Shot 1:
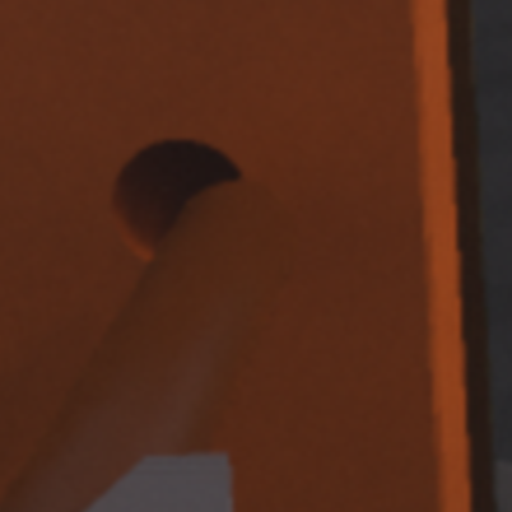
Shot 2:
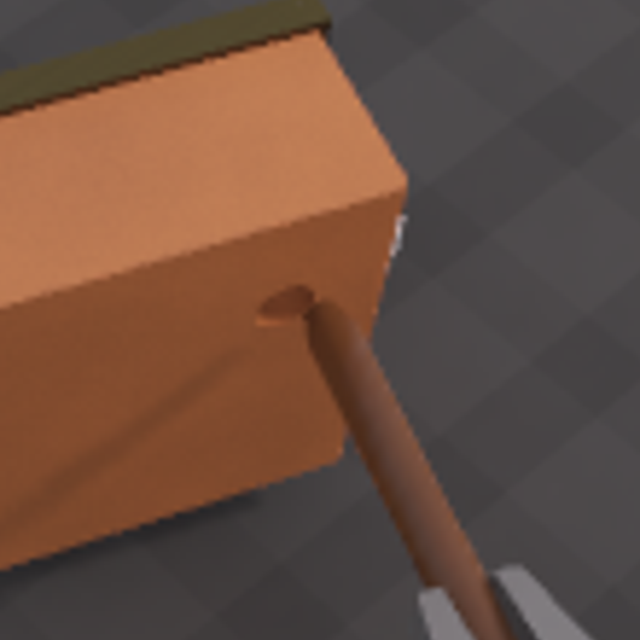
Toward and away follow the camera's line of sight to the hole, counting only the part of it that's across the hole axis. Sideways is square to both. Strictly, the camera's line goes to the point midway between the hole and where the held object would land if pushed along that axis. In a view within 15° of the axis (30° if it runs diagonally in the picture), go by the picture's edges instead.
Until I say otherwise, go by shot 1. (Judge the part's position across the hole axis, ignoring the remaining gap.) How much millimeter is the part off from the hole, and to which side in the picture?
3.9 mm to the right
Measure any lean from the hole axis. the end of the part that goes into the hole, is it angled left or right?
right
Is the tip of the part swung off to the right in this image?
Yes.
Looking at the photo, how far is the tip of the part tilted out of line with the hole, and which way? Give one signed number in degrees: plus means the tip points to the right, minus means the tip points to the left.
2°
